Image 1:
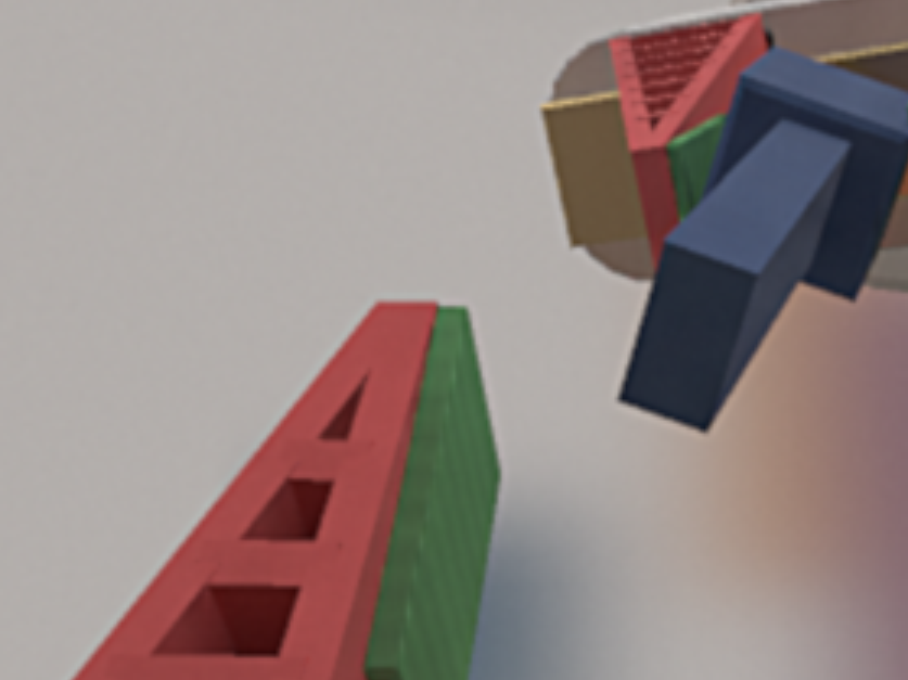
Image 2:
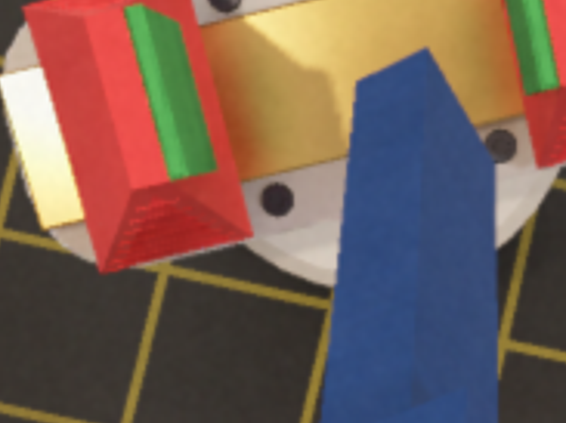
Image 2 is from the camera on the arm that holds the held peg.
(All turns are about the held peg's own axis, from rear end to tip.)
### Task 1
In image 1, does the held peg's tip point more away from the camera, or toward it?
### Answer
Toward
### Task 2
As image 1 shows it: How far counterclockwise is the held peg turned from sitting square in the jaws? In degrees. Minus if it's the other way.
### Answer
-28
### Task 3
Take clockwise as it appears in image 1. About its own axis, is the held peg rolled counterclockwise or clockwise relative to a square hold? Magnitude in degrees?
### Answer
28° clockwise
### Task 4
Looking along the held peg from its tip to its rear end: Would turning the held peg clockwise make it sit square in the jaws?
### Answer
No
